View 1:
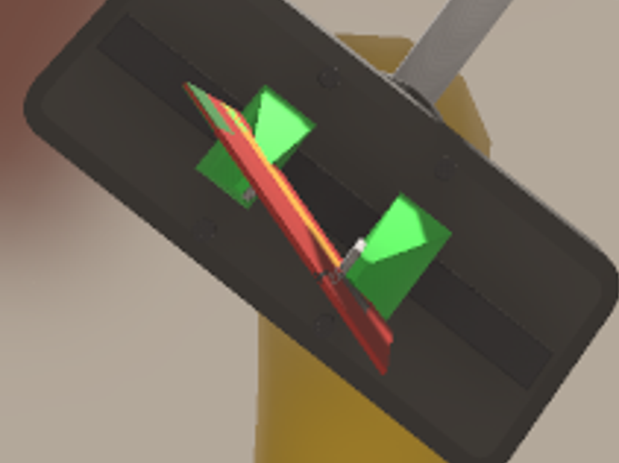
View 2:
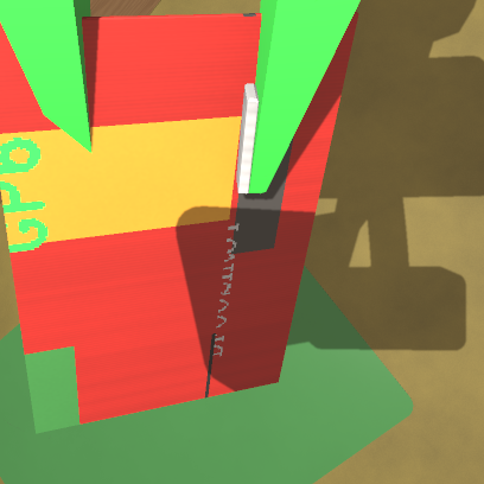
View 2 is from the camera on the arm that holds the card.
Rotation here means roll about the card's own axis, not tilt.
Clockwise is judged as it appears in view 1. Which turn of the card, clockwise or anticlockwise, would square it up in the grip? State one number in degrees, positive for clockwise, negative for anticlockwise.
-15

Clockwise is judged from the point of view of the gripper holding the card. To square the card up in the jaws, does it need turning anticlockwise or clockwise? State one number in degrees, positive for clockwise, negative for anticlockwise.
15
